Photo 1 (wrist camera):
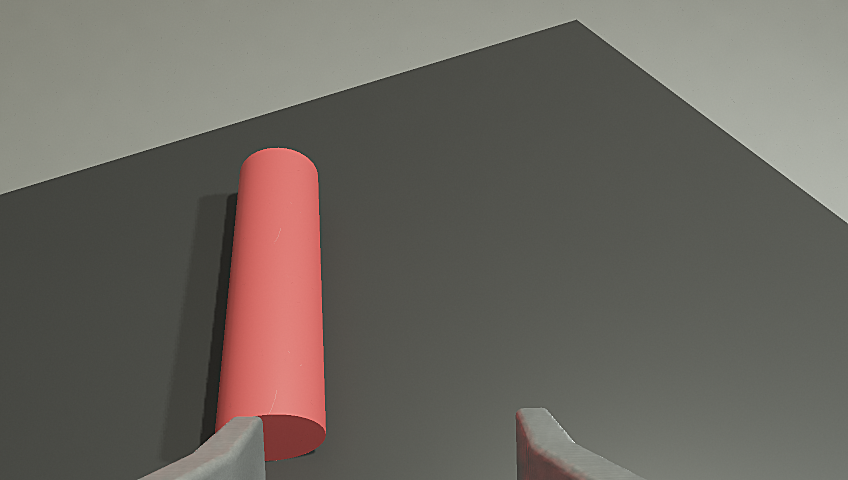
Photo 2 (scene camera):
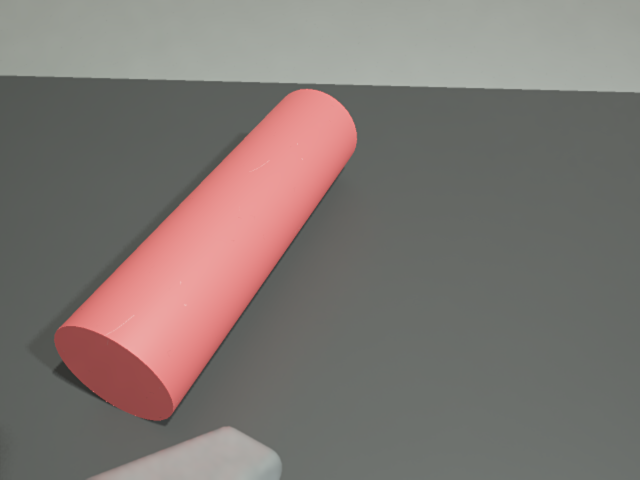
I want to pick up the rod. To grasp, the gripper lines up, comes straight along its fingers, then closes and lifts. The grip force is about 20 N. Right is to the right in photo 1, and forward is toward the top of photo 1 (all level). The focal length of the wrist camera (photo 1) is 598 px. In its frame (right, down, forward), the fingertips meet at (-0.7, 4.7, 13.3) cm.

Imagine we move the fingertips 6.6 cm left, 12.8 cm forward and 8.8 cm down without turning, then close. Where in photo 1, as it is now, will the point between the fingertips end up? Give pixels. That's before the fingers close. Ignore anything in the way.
(275, 259)

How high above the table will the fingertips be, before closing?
1.7 cm

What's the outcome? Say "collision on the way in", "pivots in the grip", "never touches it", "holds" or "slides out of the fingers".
holds

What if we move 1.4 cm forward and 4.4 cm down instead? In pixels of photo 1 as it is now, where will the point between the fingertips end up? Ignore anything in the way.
(402, 466)

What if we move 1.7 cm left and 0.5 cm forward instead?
(315, 433)

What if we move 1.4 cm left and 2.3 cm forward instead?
(339, 363)

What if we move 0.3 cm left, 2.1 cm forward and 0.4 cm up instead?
(379, 360)

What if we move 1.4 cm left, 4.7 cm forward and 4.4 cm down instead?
(361, 363)

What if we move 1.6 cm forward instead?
(392, 385)

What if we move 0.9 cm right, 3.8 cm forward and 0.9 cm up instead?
(427, 288)
